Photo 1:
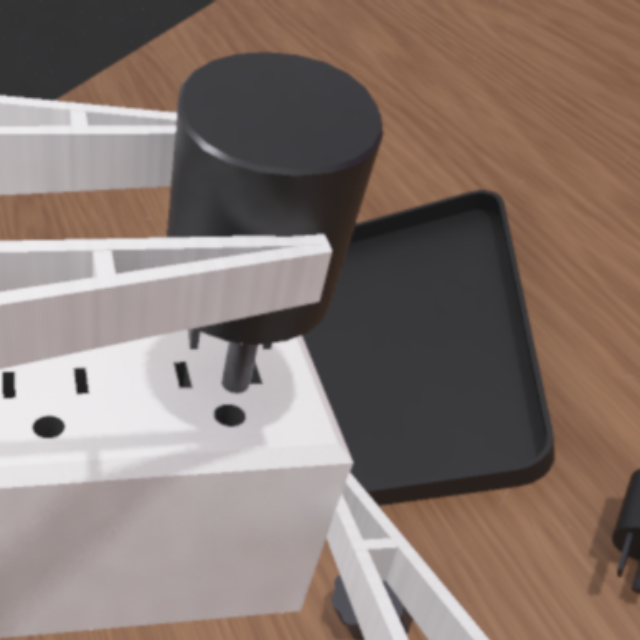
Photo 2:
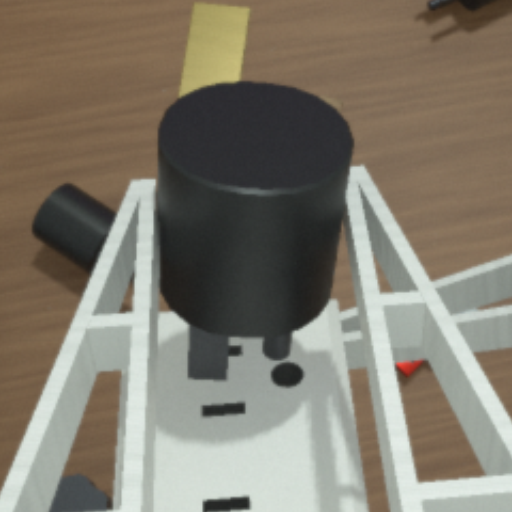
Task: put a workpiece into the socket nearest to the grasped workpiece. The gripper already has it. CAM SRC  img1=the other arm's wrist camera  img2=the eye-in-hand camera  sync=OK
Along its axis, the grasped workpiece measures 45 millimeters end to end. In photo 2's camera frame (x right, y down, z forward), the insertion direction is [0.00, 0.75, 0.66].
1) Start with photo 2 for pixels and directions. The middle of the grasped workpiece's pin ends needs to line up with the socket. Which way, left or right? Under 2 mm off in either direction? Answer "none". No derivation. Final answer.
none
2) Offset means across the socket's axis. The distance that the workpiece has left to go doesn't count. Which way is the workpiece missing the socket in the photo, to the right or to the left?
It's missing it to the left.
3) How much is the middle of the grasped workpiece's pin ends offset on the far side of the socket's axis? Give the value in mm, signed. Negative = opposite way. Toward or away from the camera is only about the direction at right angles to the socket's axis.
1.1
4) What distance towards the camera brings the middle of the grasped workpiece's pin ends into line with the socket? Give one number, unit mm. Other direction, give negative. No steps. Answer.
1.1
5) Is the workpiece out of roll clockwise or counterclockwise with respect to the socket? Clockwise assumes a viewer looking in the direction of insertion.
Clockwise
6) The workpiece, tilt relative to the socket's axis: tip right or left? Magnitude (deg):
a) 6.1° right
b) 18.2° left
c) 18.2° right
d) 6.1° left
d
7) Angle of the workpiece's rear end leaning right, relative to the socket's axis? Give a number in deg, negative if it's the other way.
6.1
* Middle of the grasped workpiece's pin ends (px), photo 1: (231, 359)
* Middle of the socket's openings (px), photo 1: (223, 392)
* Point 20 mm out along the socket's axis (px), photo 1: (237, 297)
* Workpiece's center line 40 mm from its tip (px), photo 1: (272, 145)
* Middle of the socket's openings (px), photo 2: (252, 377)
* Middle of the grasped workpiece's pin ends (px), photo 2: (241, 349)
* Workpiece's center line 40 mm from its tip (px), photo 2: (254, 162)
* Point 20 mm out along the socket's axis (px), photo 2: (246, 294)
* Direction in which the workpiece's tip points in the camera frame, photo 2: [-0.11, 0.75, 0.65]
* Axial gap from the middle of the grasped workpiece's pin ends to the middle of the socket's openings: 6.0 mm
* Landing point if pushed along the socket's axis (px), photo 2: (243, 373)
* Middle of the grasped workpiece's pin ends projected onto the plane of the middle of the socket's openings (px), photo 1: (227, 385)
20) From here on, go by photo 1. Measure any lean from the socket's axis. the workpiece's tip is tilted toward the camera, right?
no
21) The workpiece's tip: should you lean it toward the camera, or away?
toward
